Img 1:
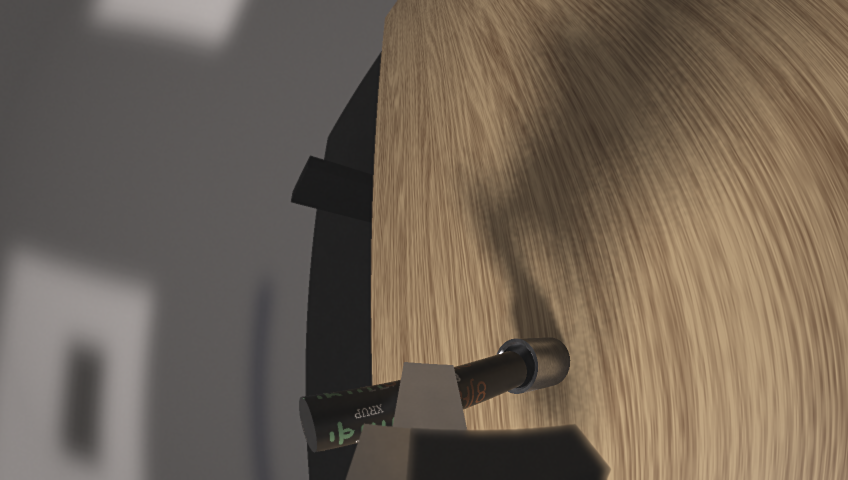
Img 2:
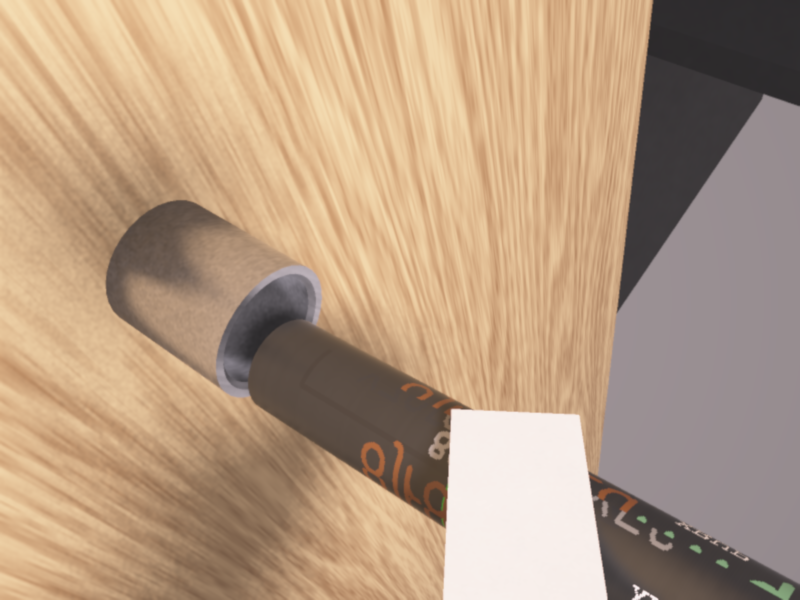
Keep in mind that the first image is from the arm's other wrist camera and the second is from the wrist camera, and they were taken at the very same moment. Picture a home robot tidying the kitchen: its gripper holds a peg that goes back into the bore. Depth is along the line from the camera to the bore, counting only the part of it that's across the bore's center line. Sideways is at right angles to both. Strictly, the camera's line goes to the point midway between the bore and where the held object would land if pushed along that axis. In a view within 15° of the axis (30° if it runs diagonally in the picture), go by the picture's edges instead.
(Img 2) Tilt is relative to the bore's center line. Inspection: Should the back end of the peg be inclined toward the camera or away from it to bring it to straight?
The back end should be inclined 9° away from the camera.

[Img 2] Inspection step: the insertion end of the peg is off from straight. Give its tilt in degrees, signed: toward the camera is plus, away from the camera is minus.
-9°

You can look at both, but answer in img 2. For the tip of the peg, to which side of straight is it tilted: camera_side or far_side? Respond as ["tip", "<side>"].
["tip", "far_side"]

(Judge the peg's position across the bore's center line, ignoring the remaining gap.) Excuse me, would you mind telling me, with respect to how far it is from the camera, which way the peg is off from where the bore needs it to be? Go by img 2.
Too near the camera

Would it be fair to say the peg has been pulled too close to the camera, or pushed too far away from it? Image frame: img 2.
pulled

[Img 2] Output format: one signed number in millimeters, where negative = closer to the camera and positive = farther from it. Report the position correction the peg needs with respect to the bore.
2.6

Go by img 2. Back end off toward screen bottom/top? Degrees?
Toward screen top, 2°

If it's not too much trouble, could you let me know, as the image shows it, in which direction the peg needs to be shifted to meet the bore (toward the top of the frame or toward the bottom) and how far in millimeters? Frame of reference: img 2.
Toward the top of the frame, 4.2 mm
